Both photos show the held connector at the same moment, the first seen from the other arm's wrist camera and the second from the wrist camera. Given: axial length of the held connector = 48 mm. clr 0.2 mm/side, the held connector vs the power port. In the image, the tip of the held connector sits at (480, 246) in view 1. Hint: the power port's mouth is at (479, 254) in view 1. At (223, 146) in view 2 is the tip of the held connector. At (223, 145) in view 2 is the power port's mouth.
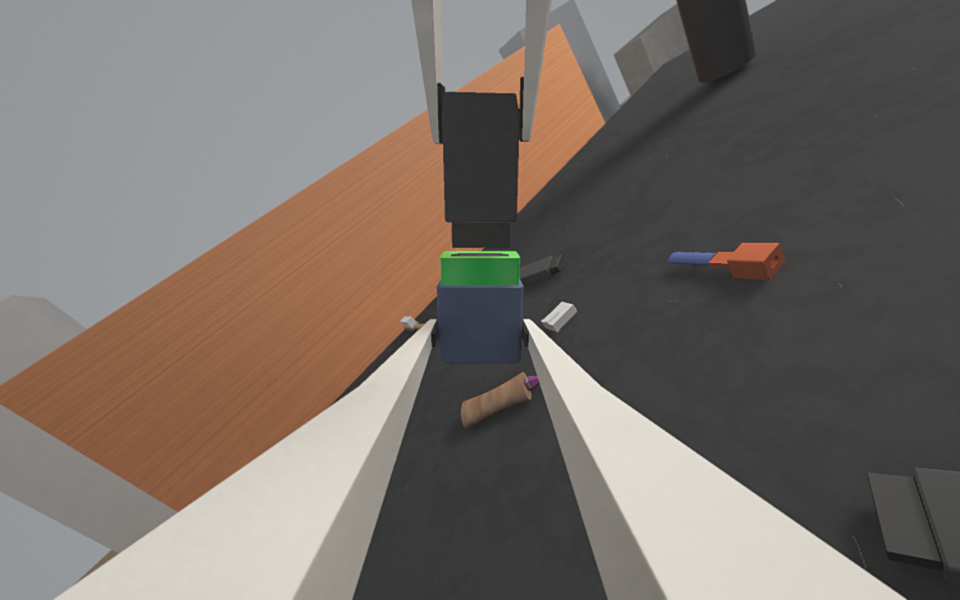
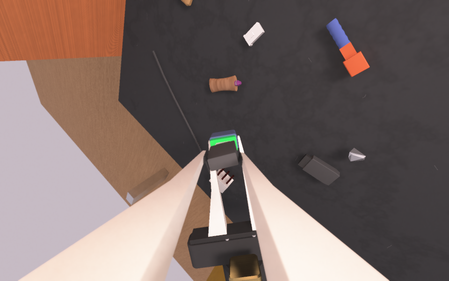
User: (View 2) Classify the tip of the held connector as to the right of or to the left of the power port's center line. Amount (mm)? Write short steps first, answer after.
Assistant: Leading end at (223, 146), power port at (223, 145)
Gap along the axis ≈ 2.8 mm
Pushed straight in, it lands at (223, 145)
Its miss has a component of 0.0 px right
Scale that way ≈ 0.96 px/mm
Offset = 0.0 / 0.96 = 0.0 mm
Answer: 0.0 mm
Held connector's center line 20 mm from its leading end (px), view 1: (480, 187)
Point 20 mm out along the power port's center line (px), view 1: (479, 196)
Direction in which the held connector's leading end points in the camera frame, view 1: [0.00, 0.96, 0.27]
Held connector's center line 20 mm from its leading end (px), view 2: (223, 151)
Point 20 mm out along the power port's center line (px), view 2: (223, 150)
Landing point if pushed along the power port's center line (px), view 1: (480, 254)
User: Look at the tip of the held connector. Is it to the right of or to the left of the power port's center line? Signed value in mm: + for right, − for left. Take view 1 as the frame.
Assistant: 0.0
